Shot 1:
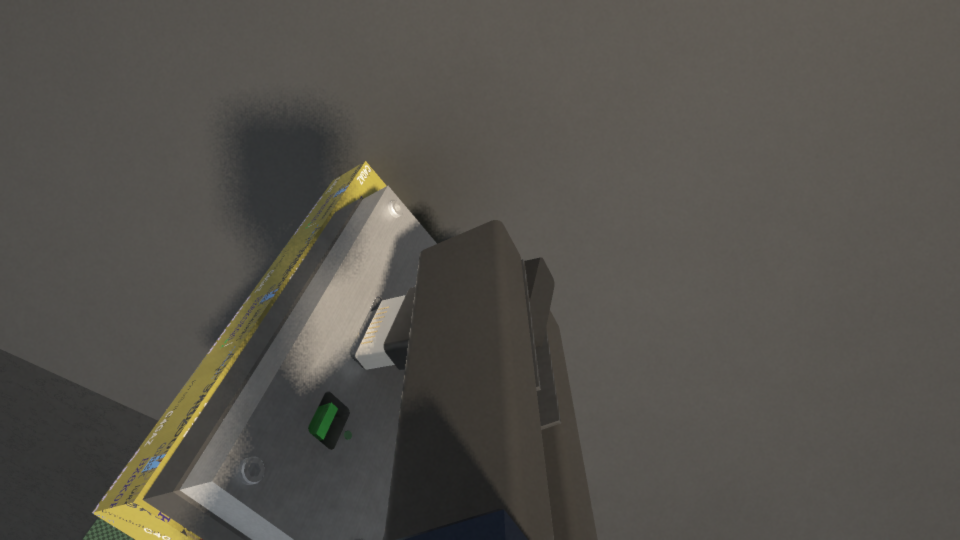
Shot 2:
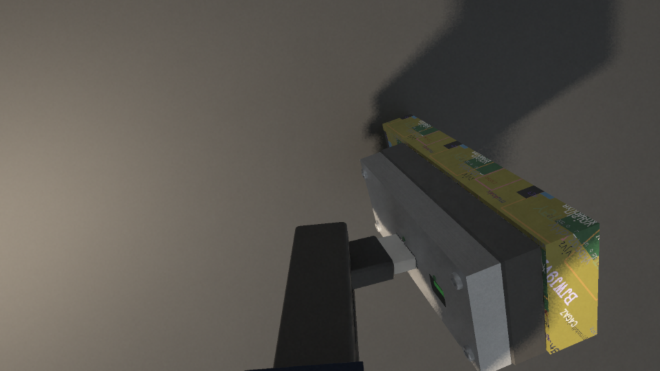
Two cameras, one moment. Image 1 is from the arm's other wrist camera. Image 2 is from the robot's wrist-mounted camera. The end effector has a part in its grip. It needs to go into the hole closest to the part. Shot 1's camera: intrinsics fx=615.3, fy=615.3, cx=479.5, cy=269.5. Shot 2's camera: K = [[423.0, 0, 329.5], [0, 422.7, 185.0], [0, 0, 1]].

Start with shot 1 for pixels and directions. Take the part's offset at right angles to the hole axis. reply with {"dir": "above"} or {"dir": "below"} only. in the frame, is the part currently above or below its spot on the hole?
{"dir": "below"}
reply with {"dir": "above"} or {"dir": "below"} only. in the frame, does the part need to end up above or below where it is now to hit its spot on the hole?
{"dir": "above"}
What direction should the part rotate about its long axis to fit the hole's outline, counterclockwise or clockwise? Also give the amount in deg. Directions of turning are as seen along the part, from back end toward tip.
0 degrees
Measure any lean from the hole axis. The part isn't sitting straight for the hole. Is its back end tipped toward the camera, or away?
Away
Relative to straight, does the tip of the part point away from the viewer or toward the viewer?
toward
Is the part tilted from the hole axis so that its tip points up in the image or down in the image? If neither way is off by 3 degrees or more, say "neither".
Up
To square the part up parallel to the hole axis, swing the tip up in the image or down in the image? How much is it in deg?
8 degrees down
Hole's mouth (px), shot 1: (371, 331)
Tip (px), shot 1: (374, 333)
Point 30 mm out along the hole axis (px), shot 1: (464, 295)
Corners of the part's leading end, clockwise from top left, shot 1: (381, 299), (392, 314), (365, 371), (353, 356)
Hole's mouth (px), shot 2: (406, 250)
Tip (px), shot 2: (405, 250)
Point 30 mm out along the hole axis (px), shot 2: (339, 276)
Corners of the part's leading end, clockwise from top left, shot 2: (396, 233), (415, 258), (416, 269), (396, 243)
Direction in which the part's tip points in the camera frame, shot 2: [0.96, -0.21, 0.18]
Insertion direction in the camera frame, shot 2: [0.94, -0.34, 0.10]
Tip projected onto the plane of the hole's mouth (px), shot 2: (407, 250)
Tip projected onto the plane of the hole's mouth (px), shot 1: (372, 334)
